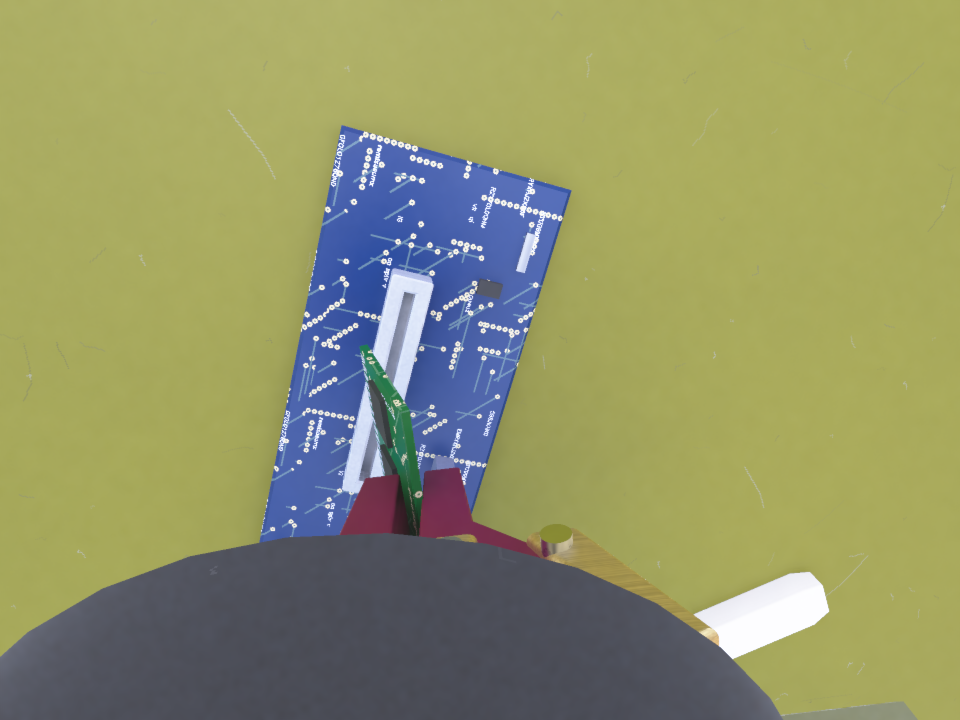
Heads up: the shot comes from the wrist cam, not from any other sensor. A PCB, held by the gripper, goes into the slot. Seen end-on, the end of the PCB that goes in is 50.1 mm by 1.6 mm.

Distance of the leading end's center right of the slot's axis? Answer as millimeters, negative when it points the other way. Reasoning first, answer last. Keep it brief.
Leading end at (382, 452), slot at (385, 392)
Gap along the axis ≈ 23.4 mm
Pushed straight in, it lands at (383, 407)
Its miss has a component of 2.2 px left
Scale that way ≈ 4.11 px/mm
Offset = 2.2 / 4.11 = 0.5 mm
=> -0.5

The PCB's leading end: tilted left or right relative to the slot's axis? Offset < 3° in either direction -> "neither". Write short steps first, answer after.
Leading end at (382, 452)
20 mm back along its center line: (407, 503)
If it were straight, that would be at (381, 503)
The difference has a component of 25.8 px right
At about 5.42 px/mm, that's 25.8 / 5.42 = 4.8 mm
Its rear end leans asin(4.8 / 20) = 14° that way, so its leading end points left
=> left

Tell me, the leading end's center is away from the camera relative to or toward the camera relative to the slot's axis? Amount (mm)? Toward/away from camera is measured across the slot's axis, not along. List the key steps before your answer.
Leading end at (382, 452), slot at (385, 392)
Gap along the axis ≈ 23.4 mm
Pushed straight in, it lands at (383, 407)
Its miss has a component of 15.0 px away from the camera
Scale that way ≈ 3.74 px/mm
Offset = 15.0 / 3.74 = 4.0 mm
=> away, 4.0 mm

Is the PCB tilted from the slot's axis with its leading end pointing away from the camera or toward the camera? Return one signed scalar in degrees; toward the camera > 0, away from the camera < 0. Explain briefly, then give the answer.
Leading end at (382, 452)
20 mm back along its center line: (407, 503)
If it were straight, that would be at (381, 503)
The difference has a component of 1.4 px away from the camera
At about 4.66 px/mm, that's 1.4 / 4.66 = 0.3 mm
Its rear end leans asin(0.3 / 20) = 1° that way, so its leading end points toward the camera
=> 1

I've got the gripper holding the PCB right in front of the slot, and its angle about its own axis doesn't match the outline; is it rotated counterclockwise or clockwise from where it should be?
It's rotated 22° counterclockwise from where it should be.
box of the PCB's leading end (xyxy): [359, 346, 402, 544]
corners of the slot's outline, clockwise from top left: (404, 292), (415, 295), (368, 483), (358, 481)
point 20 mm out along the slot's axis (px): (385, 428)
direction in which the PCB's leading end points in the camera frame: [-0.36, -0.35, 0.86]
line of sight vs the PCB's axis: 32°
